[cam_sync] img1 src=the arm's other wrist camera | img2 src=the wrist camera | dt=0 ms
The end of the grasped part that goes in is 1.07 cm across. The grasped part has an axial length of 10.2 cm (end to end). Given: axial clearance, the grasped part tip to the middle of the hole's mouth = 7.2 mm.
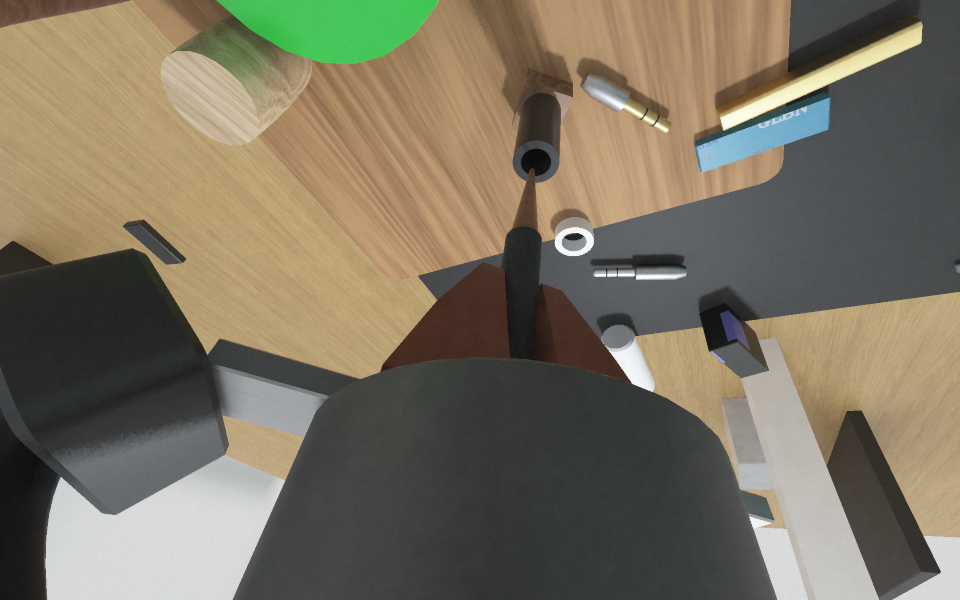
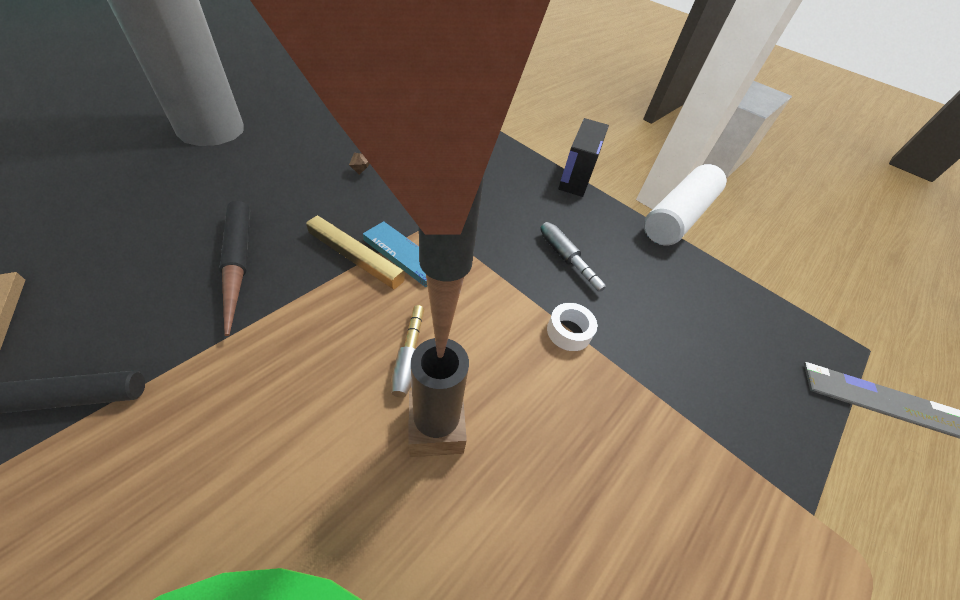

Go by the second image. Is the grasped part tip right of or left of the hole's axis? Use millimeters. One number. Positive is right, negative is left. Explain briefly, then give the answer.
Leading end at (440, 354), hole at (440, 362)
Gap along the axis ≈ 7.2 mm
Pushed straight in, it lands at (439, 365)
Its miss has a component of 0.1 px left
Scale that way ≈ 2.84 px/mm
Offset = 0.1 / 2.84 = 0.0 mm
=> 0.0

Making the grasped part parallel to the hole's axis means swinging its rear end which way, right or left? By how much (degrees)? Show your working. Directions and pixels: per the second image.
Leading end at (440, 354)
50 mm back along its center line: (446, 248)
If it were straight, that would be at (446, 247)
The difference has a component of 0.0 px left
At about 4.17 px/mm, that's 0.0 / 4.17 = 0.0 mm
Its rear end leans asin(0.0 / 50) = 0° that way
=> 0°

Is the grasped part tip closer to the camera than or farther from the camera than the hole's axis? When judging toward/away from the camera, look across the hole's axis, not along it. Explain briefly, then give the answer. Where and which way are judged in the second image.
The second image: leading end at (440, 354), hole at (440, 362)
The first image: leading end at (532, 170), hole at (535, 162)
Let g be the gap along the axis, d the offset away from the second image's camera, and s the offset to the right in the second image
s ≈ 0.0 mm
In the second image it looks 2.4 mm out along the axis: 0.5 g + 0.87 d = 2.4
In the first image it looks -1.3 mm across the axis (right is positive): 0.94 d - 0.34 s = -1.3
Solving: g = 7.2 mm, d = -1.4 mm
=> closer
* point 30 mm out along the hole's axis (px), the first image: (531, 203)
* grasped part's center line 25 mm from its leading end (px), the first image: (527, 205)
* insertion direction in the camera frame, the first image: [0.14, -0.76, 0.63]
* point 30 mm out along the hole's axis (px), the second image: (443, 311)
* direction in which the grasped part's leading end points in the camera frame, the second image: [-0.11, 0.62, 0.78]
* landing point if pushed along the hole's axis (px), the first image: (533, 161)
